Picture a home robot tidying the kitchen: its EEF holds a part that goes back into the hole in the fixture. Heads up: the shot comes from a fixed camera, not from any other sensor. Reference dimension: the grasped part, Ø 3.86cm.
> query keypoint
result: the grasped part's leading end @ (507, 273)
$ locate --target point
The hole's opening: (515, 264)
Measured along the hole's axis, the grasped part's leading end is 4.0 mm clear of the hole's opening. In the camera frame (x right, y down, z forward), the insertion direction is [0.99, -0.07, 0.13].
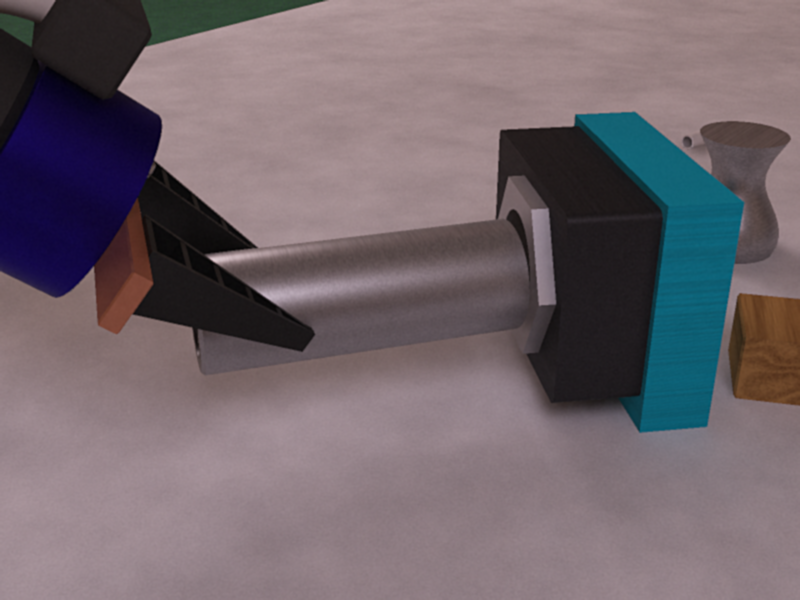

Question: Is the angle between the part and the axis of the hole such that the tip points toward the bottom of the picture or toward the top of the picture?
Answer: up
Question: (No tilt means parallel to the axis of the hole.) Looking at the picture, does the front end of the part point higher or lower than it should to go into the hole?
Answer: higher
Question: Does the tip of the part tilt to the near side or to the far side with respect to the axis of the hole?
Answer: far side
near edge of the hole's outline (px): (529, 263)
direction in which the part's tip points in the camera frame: [0.96, -0.13, 0.25]
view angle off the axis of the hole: 76.1 degrees
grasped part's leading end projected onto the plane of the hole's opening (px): (518, 273)
